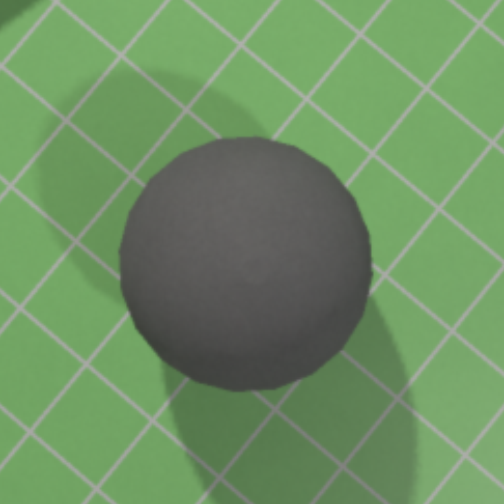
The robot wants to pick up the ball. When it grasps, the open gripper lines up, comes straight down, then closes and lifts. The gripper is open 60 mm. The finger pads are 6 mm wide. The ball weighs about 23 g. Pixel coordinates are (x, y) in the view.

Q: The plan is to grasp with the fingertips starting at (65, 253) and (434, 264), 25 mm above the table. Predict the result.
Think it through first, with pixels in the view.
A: Way in: clear.
The fingers overlap it by 17 mm from their tips.
Width at the pads: 40 mm
Once gripped, the pads press on it about 10° from head-on.
Weight: about 23 g
Center of mass: (245, 262), 1 mm horizontally from the middle of where it's gripped
The pads can hold that.
Answer: It's held firmly, and lifts cleanly.
